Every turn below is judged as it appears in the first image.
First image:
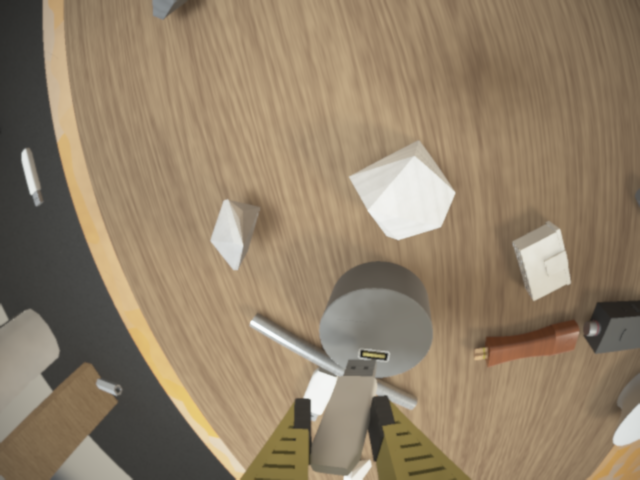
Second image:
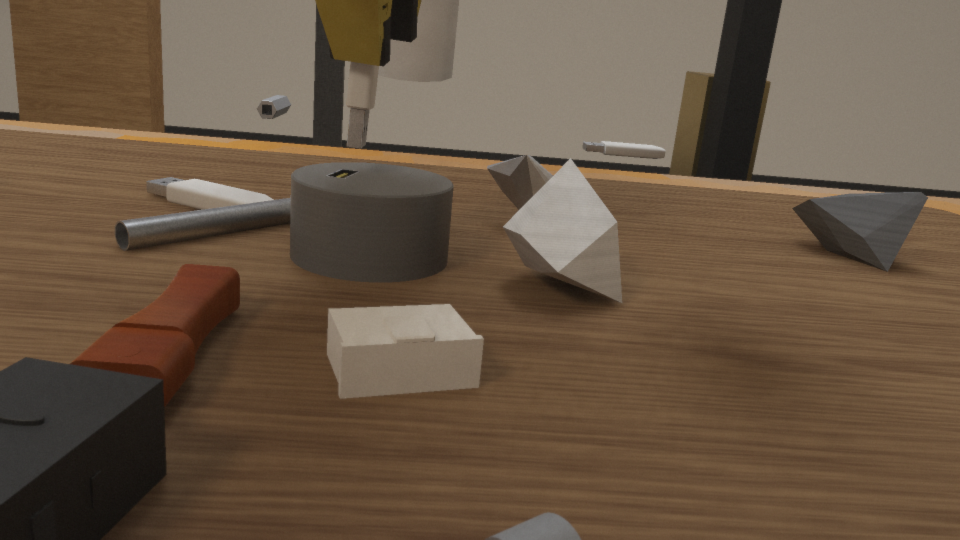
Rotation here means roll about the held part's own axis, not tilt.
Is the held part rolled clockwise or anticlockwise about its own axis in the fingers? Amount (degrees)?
13° anticlockwise
